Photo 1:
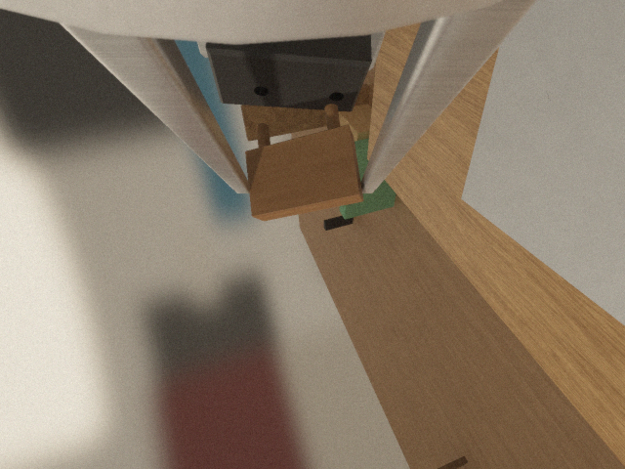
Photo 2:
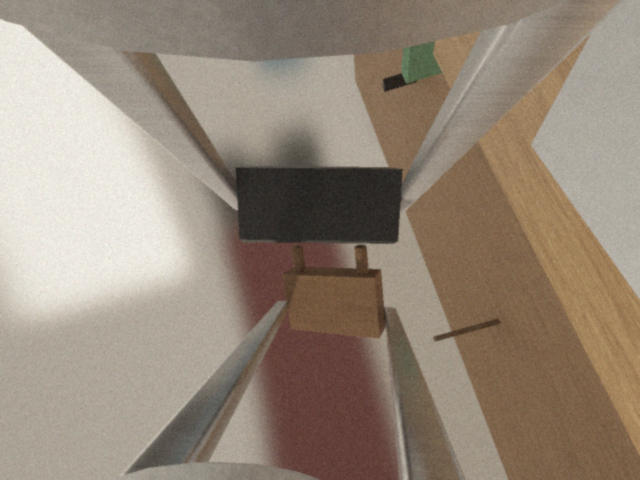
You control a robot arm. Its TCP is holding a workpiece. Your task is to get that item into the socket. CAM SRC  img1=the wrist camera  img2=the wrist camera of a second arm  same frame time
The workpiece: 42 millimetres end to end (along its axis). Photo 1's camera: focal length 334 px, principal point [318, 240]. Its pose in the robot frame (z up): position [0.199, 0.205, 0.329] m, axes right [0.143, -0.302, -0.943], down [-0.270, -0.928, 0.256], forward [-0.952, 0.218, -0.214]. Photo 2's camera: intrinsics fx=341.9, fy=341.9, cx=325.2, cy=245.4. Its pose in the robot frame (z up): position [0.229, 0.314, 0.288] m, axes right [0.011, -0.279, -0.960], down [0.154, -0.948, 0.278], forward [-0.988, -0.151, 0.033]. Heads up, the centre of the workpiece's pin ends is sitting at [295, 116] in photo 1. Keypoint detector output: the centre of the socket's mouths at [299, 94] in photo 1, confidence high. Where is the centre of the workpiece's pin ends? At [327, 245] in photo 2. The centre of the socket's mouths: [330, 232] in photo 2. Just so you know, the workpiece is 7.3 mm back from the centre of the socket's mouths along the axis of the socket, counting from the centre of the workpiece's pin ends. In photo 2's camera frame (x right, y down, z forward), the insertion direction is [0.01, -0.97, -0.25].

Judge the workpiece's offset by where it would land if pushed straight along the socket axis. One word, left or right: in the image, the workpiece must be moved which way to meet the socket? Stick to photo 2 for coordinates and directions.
right
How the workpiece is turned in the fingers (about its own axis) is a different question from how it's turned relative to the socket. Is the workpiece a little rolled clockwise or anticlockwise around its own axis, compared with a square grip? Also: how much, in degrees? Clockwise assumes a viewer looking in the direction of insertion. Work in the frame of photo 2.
anticlockwise, 17°
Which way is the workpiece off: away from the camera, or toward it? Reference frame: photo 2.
away
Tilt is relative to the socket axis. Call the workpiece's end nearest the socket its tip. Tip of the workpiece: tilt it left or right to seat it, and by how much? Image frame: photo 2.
Right by 7°
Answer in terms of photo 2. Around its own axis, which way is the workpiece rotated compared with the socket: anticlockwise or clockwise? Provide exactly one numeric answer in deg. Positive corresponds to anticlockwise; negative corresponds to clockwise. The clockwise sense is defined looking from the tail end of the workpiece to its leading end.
23
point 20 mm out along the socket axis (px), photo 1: [299, 137]
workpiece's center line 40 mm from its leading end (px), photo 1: [306, 203]
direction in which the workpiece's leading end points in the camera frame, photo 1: [-0.13, -0.98, 0.16]
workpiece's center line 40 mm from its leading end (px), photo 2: [336, 323]
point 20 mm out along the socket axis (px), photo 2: [329, 275]
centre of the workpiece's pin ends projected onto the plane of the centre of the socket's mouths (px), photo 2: [327, 230]
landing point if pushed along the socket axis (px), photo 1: [295, 101]
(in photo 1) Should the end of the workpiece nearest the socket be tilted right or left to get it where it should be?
right
